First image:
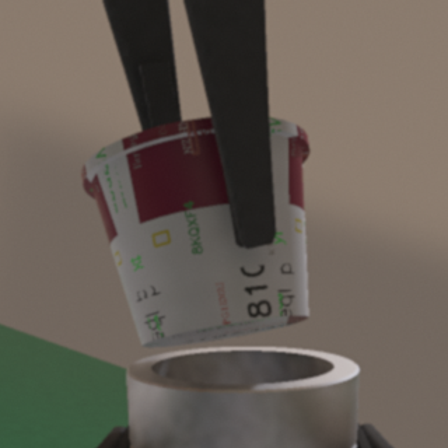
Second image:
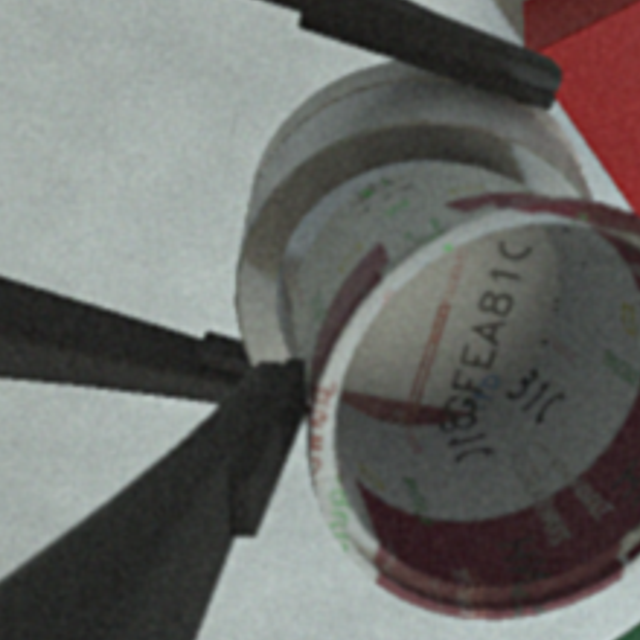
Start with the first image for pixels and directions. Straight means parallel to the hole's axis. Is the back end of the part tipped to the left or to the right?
left
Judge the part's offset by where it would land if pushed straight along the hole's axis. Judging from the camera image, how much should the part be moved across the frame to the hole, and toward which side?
3.3 mm toward the right
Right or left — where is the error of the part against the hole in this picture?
Left
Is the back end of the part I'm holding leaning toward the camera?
No.
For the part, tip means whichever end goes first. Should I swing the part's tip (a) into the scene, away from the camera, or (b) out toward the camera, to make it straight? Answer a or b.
a
